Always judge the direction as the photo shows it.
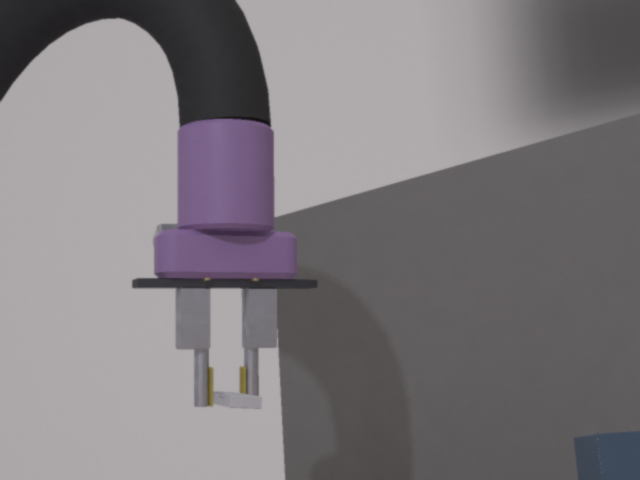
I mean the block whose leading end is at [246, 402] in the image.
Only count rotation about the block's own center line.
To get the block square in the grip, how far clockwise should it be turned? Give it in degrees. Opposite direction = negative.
-4
